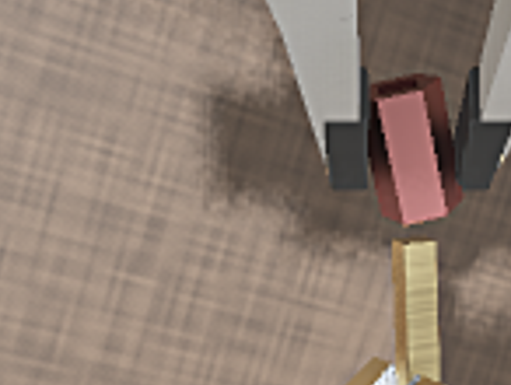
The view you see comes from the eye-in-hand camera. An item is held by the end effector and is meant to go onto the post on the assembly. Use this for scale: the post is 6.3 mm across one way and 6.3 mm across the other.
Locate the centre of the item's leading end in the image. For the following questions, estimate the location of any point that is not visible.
(422, 208)
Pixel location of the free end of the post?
(413, 240)
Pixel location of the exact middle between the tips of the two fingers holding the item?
(409, 167)
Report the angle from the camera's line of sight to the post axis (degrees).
79
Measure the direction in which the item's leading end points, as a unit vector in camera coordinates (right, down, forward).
[0.22, 0.89, 0.40]
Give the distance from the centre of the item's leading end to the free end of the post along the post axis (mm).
6
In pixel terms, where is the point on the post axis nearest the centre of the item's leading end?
(412, 205)
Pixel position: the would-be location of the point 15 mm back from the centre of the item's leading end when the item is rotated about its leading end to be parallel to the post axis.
(420, 121)
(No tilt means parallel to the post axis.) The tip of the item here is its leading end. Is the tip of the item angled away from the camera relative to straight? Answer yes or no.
yes
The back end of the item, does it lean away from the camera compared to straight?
No
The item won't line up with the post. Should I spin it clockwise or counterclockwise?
Spin it 22° counterclockwise.
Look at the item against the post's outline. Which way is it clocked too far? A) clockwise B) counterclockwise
A
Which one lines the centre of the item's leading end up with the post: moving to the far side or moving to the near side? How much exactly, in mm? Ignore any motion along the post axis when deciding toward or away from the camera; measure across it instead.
Hard to tell from this view: somewhere between 9 mm to the near side and 5 mm to the far side. I'd look again from closer, or from another side.
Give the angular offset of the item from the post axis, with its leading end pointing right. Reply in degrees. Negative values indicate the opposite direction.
10
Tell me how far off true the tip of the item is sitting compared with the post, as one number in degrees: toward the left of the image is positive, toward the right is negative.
-10°
